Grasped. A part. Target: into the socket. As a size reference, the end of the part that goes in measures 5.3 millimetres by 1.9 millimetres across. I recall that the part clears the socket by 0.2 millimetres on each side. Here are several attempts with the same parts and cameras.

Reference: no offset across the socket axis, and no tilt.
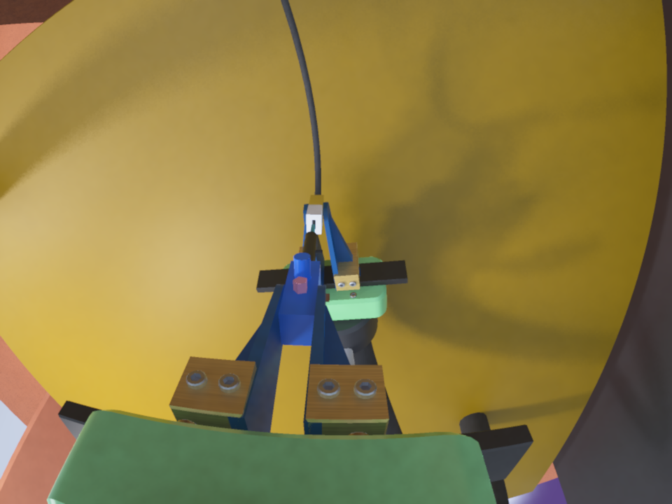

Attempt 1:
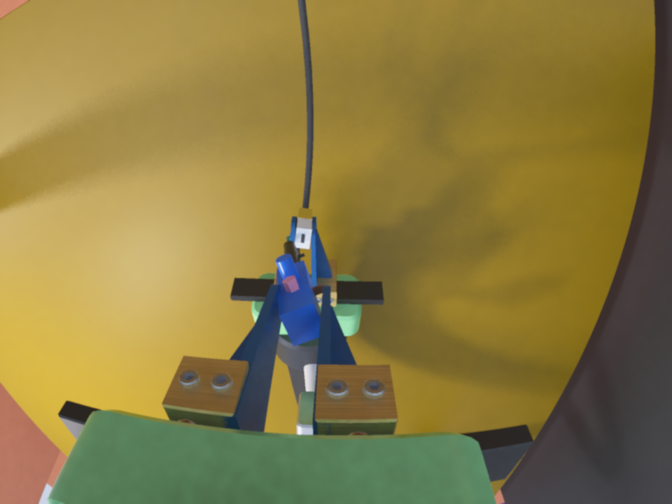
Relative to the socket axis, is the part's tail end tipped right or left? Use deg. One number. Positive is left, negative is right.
-6

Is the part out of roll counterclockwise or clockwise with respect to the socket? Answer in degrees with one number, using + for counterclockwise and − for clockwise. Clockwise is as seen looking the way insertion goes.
26

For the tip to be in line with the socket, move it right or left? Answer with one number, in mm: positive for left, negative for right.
-7

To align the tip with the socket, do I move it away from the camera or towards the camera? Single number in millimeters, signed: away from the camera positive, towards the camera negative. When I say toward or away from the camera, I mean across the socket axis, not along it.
-2
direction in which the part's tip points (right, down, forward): [-0.17, -0.36, 0.92]

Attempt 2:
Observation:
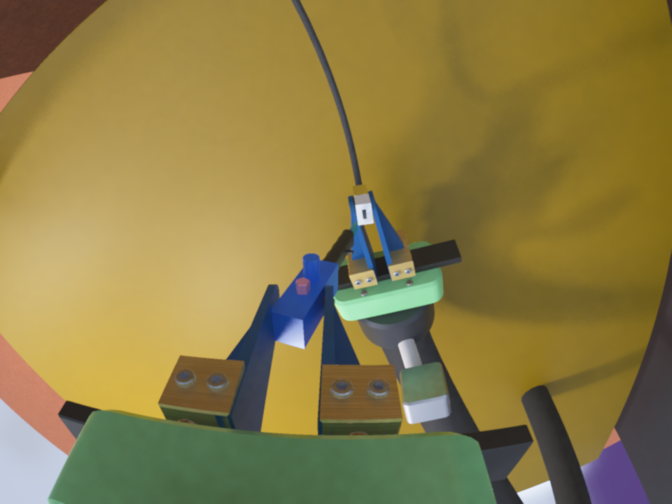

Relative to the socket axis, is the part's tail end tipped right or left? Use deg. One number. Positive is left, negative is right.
19

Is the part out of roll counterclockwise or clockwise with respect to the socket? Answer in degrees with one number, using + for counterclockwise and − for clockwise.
-11

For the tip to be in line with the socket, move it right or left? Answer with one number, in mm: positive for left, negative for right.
-5

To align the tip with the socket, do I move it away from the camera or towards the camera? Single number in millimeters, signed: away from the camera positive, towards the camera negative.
-4
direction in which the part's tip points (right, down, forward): [0.32, -0.48, 0.82]

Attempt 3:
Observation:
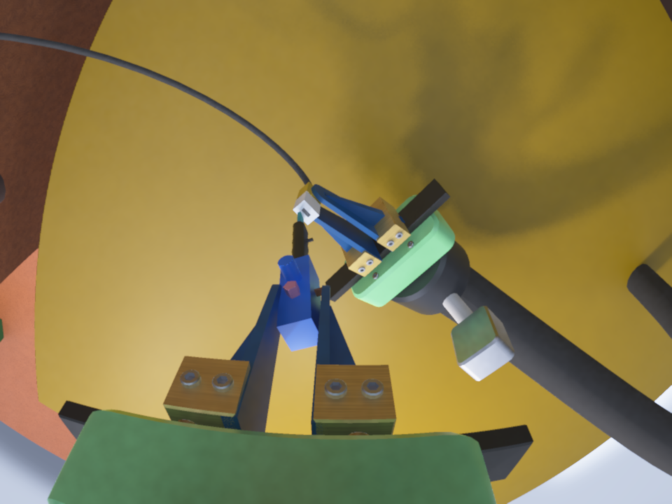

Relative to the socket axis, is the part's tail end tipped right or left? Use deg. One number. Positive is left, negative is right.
-7

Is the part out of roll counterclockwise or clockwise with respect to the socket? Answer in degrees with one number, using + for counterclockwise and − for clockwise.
-25

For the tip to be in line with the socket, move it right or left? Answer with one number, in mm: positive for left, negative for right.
-2

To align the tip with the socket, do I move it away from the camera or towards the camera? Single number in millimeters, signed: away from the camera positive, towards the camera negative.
-2
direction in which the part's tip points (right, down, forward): [-0.08, -0.56, 0.82]
